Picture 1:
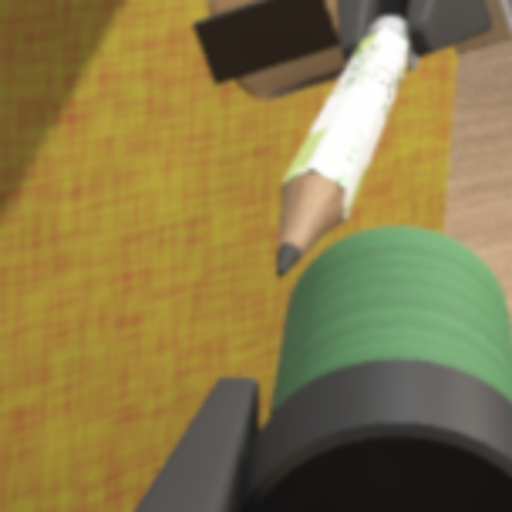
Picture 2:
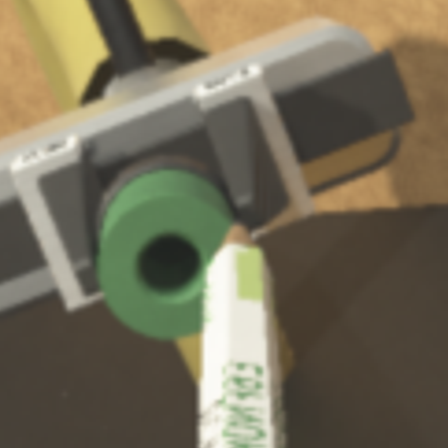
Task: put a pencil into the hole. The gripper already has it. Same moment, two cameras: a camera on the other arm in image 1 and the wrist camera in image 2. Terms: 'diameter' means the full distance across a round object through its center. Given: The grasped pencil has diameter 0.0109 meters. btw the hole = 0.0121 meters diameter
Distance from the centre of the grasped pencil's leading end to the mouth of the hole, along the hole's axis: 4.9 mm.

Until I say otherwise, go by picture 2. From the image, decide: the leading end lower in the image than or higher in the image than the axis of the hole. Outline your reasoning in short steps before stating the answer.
Leading end at (238,222), hole at (171,267)
Gap along the axis ≈ 4.9 mm
Pushed straight in, it lands at (236,217)
Its miss has a component of 49.8 px up in the image
Scale that way ≈ 5.18 px/mm
Offset = 49.8 / 5.18 = 9.6 mm
Final answer: Higher

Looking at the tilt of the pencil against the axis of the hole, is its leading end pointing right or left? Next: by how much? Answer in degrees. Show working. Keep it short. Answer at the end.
Leading end at (238,222)
50 mm back along its center line: (240,336)
If it were straight, that would be at (261,291)
The difference has a component of 20.4 px left
At about 6.71 px/mm, that's 20.4 / 6.71 = 3.0 mm
Its rear end leans asin(3.0 / 50) = 3° that way, so its leading end points right
Final answer: 3 deg right

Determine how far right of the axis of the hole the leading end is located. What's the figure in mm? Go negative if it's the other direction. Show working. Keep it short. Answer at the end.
Leading end at (238,222), hole at (171,267)
Gap along the axis ≈ 4.9 mm
Pushed straight in, it lands at (236,217)
Its miss has a component of 64.8 px right
Scale that way ≈ 5.29 px/mm
Offset = 64.8 / 5.29 = 12.2 mm
Final answer: 12.2

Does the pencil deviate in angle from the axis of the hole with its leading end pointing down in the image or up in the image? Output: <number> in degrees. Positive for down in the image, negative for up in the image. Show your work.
Leading end at (238,222)
50 mm back along its center line: (240,336)
If it were straight, that would be at (261,291)
The difference has a component of 45.0 px down in the image
At about 6.54 px/mm, that's 45.0 / 6.54 = 6.9 mm
Its rear end leans asin(6.9 / 50) = 8° that way, so its leading end points up in the image
Final answer: -8

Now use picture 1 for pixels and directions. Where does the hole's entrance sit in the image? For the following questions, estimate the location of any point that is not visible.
(397,327)

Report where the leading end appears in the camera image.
(279,273)

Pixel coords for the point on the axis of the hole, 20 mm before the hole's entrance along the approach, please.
(397,245)

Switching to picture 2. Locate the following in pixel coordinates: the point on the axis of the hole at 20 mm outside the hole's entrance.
(174,295)

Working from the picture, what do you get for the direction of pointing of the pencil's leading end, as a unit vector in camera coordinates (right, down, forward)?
[-0.01, -0.27, 0.96]

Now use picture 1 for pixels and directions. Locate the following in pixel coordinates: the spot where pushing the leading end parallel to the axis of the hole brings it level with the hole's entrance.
(275,294)

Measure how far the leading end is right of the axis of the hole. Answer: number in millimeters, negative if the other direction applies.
-15.2

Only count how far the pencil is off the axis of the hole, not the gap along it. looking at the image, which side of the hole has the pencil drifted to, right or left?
left

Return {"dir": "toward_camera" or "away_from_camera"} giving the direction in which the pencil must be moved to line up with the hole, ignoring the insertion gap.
{"dir": "away_from_camera"}

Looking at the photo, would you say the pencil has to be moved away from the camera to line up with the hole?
Yes
